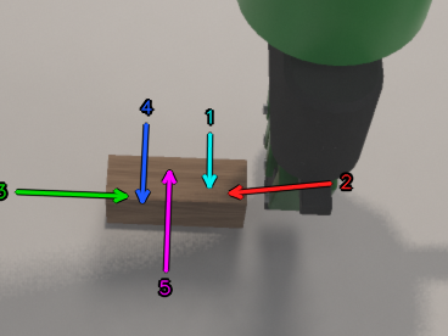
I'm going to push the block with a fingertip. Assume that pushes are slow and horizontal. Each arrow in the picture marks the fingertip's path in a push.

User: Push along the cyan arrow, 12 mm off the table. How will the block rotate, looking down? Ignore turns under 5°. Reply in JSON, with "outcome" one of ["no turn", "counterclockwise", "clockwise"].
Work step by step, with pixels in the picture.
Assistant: The push goes from (210, 134) to (209, 186).
In the picture, it goes mostly down.
The center of mass is at (176, 191).
The push's line passes right of the center of mass.
Pushing down, right of the center of mass, turns it clockwise.
Answer: {"outcome": "clockwise"}
